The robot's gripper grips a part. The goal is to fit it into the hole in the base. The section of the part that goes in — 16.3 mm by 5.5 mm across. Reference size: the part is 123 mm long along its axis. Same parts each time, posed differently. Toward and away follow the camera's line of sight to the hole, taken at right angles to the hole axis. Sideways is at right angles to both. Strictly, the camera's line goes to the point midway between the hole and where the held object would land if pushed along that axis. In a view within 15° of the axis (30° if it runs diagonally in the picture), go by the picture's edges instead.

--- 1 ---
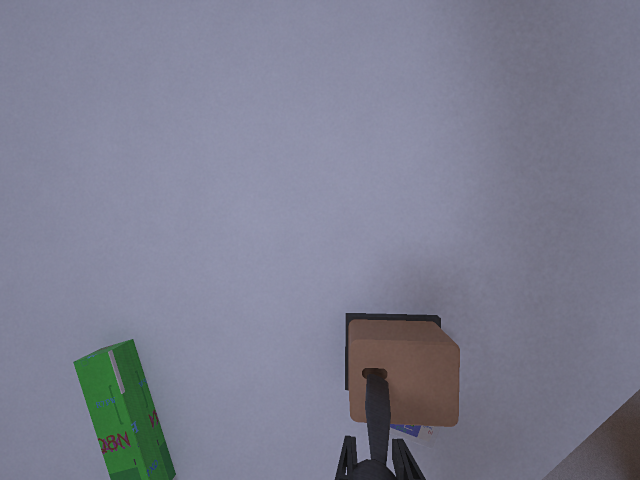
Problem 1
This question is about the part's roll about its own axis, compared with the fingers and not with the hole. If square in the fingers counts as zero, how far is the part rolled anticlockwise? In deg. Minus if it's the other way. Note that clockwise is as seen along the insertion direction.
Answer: -19.3
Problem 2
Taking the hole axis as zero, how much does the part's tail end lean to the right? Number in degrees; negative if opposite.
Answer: -6.4
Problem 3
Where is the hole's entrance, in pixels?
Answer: (374, 373)
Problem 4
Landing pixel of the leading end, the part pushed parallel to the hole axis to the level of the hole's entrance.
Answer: (376, 375)
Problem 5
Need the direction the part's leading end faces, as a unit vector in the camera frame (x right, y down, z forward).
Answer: [0.19, -0.03, 0.98]
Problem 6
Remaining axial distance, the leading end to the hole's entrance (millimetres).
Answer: 3.5 mm

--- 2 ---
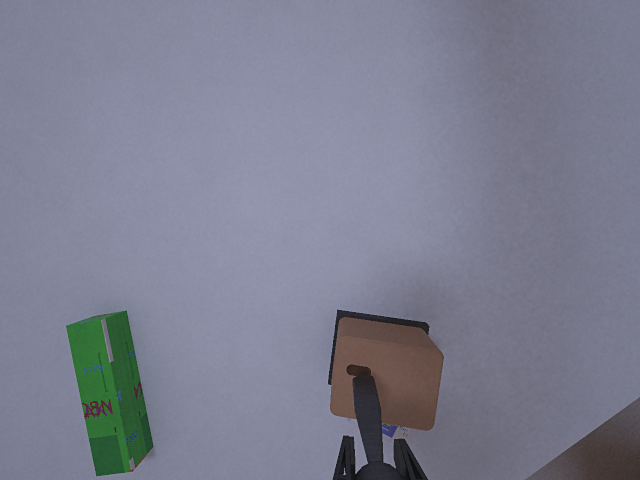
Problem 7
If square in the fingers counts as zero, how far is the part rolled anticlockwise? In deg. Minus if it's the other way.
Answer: 8.0
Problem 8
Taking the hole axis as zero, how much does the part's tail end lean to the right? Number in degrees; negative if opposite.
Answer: 0.0
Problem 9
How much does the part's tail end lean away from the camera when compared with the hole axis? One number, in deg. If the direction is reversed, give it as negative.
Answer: 0.0
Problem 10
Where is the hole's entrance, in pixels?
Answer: (358, 371)
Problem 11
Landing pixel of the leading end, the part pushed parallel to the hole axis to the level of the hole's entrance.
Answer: (362, 371)
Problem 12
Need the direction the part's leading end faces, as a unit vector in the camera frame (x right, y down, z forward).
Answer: [0.07, -0.03, 1.00]
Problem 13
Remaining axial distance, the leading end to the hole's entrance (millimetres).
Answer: 8.2 mm

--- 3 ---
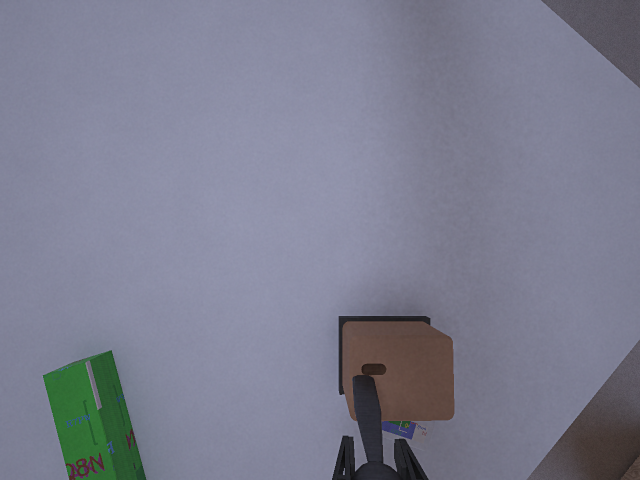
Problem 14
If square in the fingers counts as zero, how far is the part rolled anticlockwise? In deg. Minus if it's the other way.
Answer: 0.0
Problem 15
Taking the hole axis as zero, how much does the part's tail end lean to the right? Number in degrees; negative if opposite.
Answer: -7.6
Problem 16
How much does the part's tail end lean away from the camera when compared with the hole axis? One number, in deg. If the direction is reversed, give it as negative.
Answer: 2.2
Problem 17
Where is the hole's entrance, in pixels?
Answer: (373, 369)
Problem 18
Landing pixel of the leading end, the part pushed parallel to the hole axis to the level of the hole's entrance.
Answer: (361, 374)
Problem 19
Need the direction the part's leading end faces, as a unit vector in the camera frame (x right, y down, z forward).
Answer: [0.07, -0.03, 1.00]
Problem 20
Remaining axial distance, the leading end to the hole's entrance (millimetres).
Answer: 4.9 mm

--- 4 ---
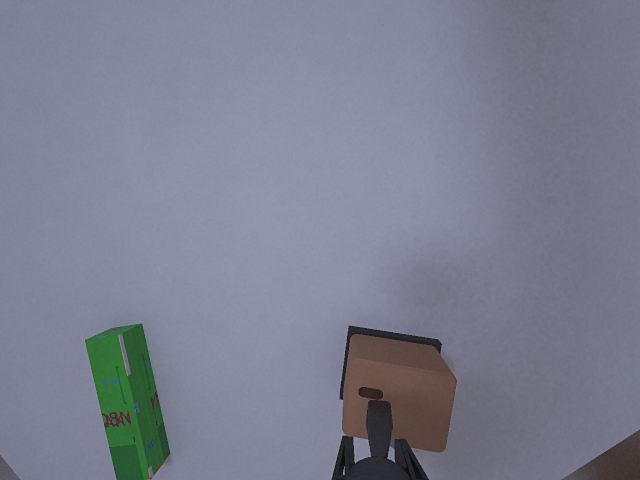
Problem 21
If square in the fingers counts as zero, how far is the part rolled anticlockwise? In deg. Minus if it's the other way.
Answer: 0.4
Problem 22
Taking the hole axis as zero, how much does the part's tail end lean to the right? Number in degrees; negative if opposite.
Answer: -3.3
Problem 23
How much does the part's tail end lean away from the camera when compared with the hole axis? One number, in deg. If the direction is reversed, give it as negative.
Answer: -16.4
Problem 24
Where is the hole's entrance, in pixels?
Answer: (370, 393)
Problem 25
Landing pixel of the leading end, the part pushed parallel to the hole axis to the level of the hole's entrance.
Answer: (377, 393)
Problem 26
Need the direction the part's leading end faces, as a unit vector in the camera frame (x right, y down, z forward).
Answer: [0.19, 0.21, 0.96]
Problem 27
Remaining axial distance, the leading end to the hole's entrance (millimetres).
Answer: 12.3 mm

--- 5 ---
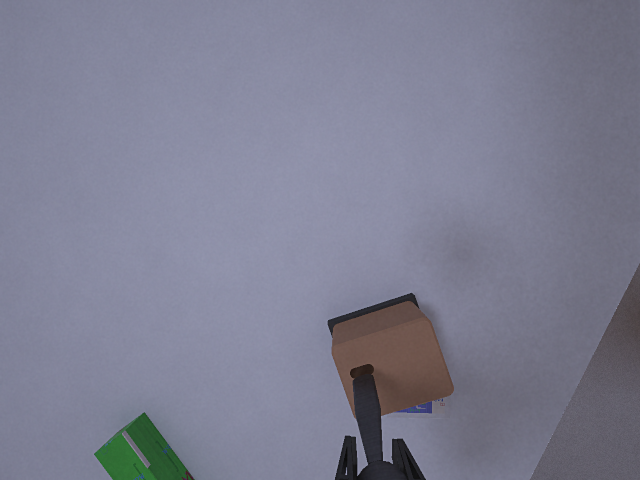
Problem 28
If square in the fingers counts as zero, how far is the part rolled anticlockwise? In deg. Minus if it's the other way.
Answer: 19.7
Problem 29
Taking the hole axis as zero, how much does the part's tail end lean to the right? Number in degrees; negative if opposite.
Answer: 0.0
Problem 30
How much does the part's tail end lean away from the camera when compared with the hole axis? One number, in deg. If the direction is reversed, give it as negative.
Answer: -0.7
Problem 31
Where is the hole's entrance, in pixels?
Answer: (361, 371)
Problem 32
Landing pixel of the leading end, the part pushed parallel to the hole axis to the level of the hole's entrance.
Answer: (361, 371)
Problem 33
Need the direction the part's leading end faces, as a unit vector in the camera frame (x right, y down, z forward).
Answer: [0.07, -0.03, 1.00]
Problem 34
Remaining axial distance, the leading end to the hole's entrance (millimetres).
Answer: 9.3 mm

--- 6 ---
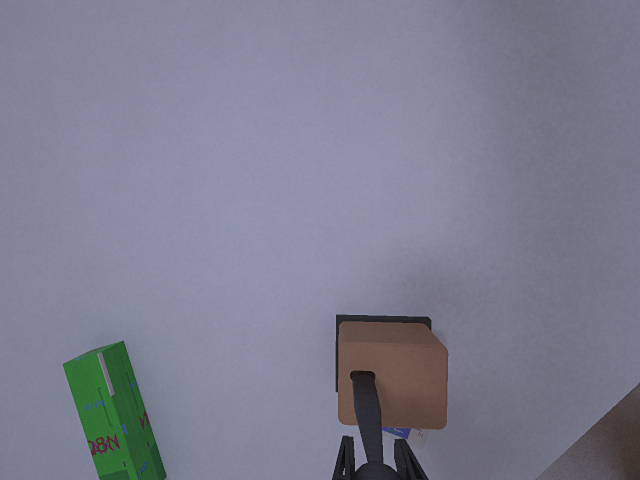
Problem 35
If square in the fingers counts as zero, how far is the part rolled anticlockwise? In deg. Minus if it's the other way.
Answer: 0.0
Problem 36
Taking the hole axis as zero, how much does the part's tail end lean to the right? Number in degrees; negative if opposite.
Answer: 0.0
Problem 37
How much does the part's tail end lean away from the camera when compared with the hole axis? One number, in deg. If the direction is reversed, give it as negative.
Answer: 0.0
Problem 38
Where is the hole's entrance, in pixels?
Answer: (362, 376)
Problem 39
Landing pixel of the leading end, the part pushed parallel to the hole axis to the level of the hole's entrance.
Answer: (362, 376)
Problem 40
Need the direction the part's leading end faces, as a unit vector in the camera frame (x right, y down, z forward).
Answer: [0.07, -0.03, 1.00]
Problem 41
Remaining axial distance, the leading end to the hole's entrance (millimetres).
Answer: 1.3 mm

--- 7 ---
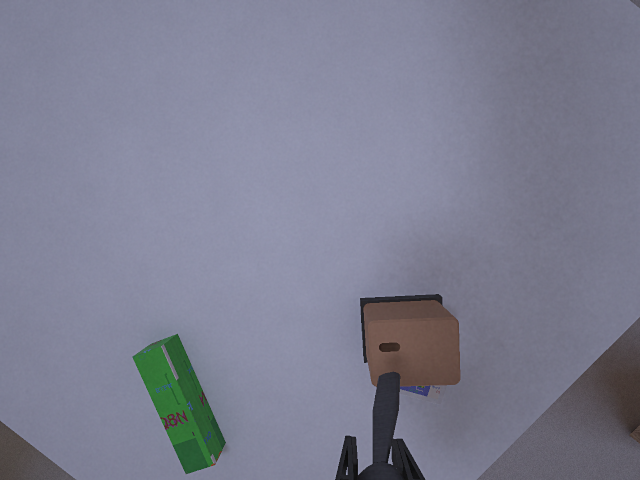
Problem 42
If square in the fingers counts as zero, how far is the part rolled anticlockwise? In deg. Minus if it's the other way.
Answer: 20.5
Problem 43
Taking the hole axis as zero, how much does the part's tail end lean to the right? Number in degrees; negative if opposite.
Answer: -11.6
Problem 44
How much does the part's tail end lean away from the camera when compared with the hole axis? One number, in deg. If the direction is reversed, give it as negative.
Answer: -4.9
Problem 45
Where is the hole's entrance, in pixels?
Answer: (389, 347)
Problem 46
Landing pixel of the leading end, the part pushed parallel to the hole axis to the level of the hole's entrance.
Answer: (379, 342)
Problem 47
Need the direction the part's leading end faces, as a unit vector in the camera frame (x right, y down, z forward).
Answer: [0.28, -0.08, 0.96]
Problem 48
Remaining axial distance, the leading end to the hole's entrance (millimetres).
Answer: 53.0 mm

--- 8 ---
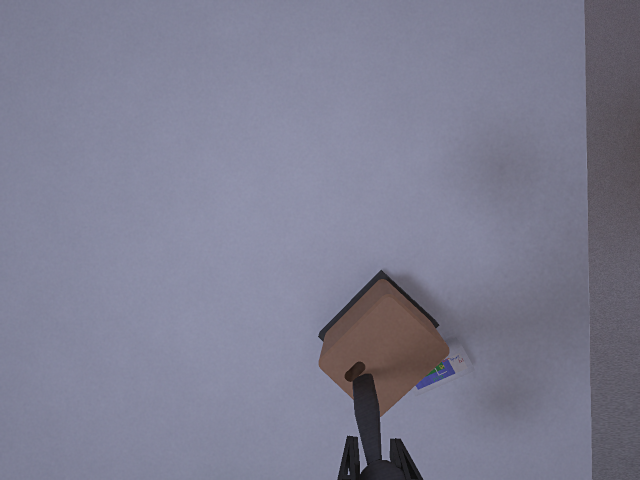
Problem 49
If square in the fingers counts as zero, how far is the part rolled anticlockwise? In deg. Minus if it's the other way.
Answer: 26.9
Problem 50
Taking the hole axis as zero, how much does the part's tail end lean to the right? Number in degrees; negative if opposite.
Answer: 2.9
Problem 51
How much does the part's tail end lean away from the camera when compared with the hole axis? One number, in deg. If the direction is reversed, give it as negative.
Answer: -3.1
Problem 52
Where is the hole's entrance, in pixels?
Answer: (354, 371)
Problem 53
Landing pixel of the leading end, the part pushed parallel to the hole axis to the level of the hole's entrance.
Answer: (362, 374)
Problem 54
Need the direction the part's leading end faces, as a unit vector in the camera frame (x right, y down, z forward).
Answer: [0.07, -0.03, 1.00]
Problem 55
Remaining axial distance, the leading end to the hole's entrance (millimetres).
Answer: 3.7 mm
